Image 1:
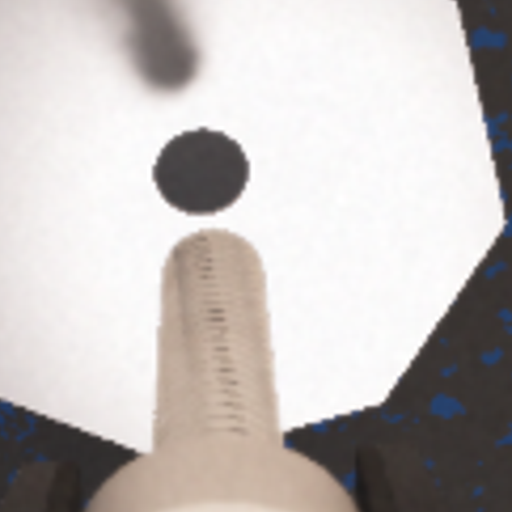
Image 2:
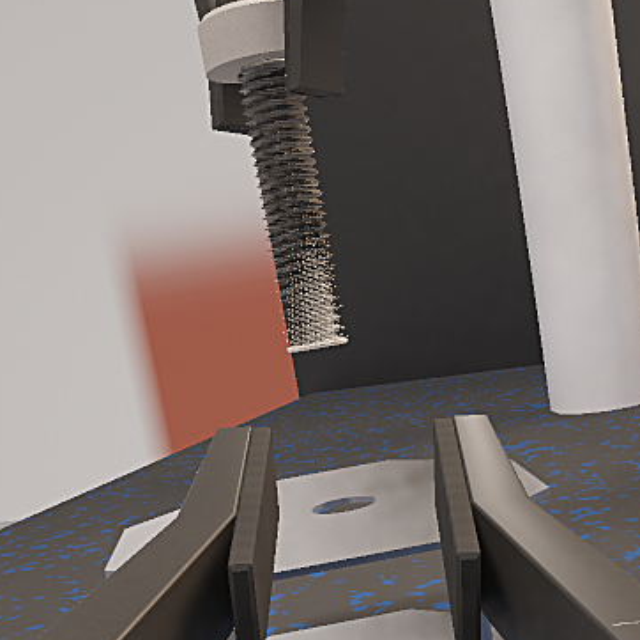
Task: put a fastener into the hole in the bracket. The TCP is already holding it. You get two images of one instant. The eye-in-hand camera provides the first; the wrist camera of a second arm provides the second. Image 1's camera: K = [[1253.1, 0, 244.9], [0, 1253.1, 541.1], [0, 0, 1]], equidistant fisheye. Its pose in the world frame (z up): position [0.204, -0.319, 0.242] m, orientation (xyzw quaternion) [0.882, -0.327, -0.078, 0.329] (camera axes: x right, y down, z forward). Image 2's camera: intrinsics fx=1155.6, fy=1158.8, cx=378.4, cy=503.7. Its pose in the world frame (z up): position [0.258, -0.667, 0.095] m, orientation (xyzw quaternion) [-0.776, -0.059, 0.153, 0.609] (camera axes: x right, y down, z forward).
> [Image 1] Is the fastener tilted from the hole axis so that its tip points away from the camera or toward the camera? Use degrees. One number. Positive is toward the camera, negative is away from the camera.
-2
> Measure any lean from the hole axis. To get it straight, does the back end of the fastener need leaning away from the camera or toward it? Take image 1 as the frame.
Away from the camera
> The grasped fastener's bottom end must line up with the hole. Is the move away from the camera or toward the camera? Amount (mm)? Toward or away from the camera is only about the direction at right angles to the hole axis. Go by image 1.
away, 0.6 mm
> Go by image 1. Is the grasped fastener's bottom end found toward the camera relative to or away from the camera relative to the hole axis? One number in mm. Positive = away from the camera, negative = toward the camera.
-0.6
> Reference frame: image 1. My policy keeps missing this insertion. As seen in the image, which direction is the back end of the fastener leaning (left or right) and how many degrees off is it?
Left, 2 degrees
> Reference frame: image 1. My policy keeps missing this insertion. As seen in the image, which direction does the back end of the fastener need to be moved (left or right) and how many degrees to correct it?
Right, 2 degrees
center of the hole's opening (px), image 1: [201, 172]
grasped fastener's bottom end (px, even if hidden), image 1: [213, 272]
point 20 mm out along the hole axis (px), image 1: [207, 218]
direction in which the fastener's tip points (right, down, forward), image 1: [-0.03, -0.61, 0.79]
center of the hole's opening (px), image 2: [343, 504]
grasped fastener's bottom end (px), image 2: [317, 347]
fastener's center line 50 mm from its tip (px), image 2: [281, 145]
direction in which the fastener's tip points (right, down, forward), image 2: [0.17, 0.97, 0.16]
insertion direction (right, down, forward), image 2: [0.16, 0.96, 0.21]
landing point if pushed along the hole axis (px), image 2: [345, 504]
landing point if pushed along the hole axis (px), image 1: [200, 170]
